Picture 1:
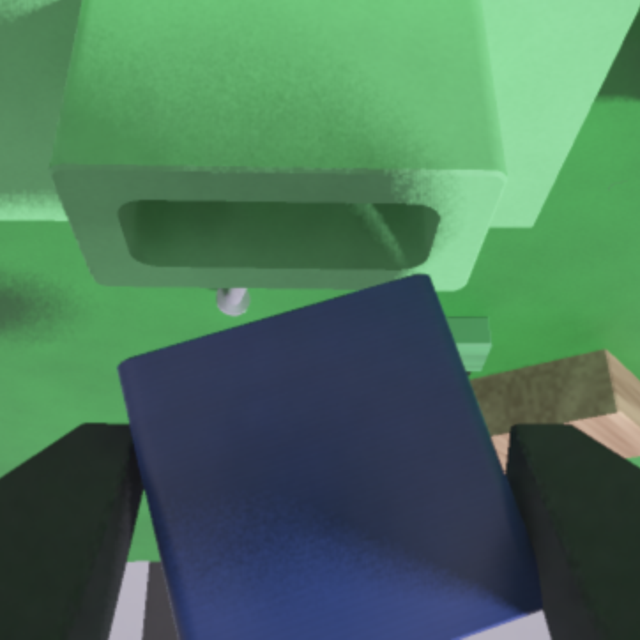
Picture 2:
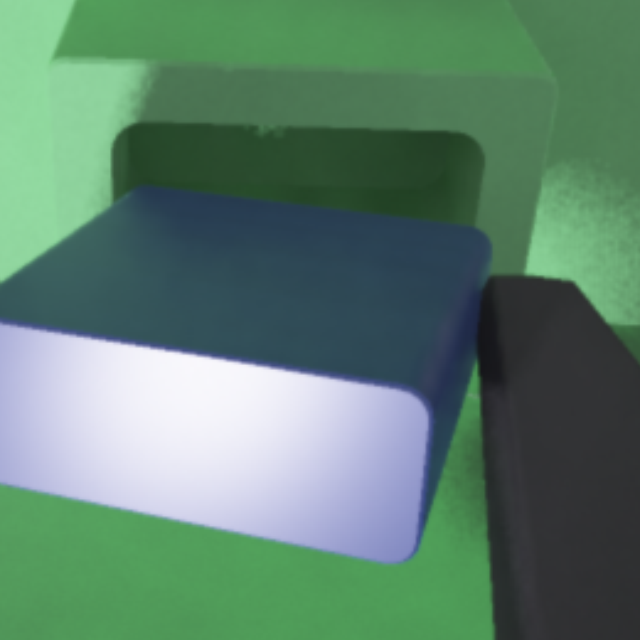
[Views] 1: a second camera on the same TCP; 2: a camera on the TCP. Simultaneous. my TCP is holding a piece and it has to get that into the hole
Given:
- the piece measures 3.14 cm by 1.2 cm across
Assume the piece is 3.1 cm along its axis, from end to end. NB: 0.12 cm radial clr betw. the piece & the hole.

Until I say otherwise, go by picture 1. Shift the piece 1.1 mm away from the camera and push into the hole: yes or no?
No. Tilt the piece's tail end 18 degrees left and 10 degrees toward the camera, pivoting on its leading end. Then make that move, and push it straight in.
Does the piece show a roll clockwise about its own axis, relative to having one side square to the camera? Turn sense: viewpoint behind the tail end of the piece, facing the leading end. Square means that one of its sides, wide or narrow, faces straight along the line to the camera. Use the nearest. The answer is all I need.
yes
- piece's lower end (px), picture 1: (276, 329)
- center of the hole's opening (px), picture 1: (279, 237)
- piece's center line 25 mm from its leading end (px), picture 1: (354, 588)
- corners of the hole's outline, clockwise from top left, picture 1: (112, 199), (444, 204), (424, 270), (133, 266)
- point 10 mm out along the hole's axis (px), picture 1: (277, 321)
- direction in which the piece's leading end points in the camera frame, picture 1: [-0.29, -0.89, 0.35]
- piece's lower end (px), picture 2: (299, 271)
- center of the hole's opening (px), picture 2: (295, 198)
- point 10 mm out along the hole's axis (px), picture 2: (299, 252)
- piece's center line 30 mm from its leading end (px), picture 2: (175, 430)
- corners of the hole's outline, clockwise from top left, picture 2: (109, 120), (489, 132), (468, 271), (113, 260)
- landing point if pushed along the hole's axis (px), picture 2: (294, 209)
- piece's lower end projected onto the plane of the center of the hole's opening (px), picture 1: (279, 232)
